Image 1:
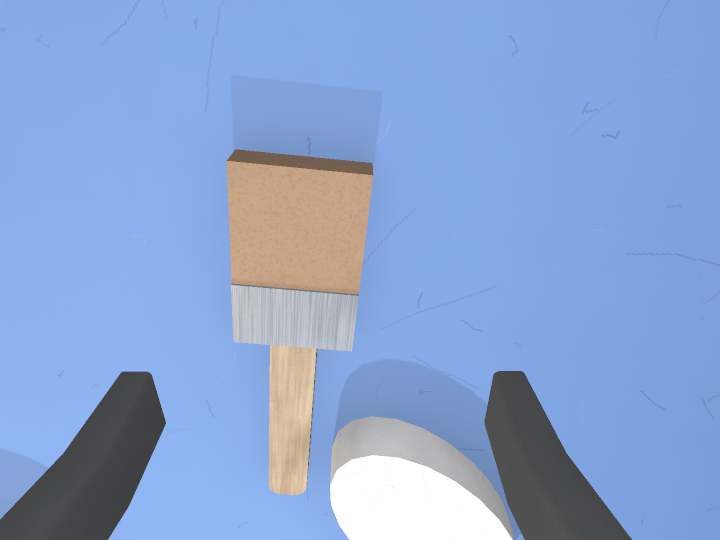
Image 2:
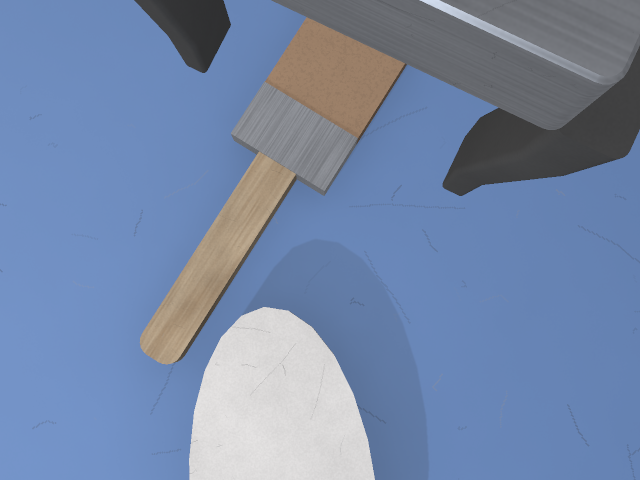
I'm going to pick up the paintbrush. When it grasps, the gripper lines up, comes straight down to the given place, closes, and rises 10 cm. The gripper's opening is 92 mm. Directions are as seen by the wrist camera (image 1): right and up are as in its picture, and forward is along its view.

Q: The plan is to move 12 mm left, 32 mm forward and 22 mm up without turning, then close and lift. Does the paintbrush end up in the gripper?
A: No
